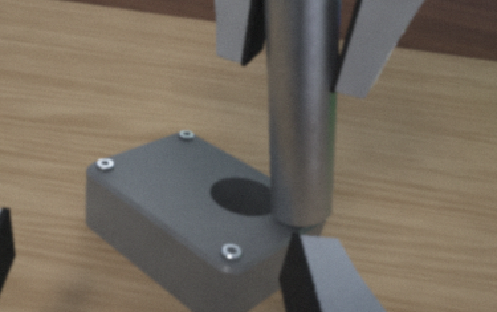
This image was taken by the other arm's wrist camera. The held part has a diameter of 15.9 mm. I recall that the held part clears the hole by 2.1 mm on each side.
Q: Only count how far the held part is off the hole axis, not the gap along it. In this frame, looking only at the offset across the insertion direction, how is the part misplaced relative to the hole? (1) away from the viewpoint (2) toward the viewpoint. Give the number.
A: 2

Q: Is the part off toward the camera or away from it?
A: toward

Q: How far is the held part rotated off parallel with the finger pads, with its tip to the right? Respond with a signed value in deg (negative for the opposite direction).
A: 15

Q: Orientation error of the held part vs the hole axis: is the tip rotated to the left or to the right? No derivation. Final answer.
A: right

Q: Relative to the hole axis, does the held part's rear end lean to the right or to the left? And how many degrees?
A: left, 16°
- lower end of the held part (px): (301,213)
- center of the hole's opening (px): (244,196)
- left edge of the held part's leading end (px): (275,212)
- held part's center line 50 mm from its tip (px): (302,14)
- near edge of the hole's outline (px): (237,214)
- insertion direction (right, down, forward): [-0.10, 0.77, 0.63]
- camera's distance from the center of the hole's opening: 15.2 cm
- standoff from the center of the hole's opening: 3 mm
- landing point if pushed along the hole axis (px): (298,221)
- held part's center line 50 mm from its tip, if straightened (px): (367,18)
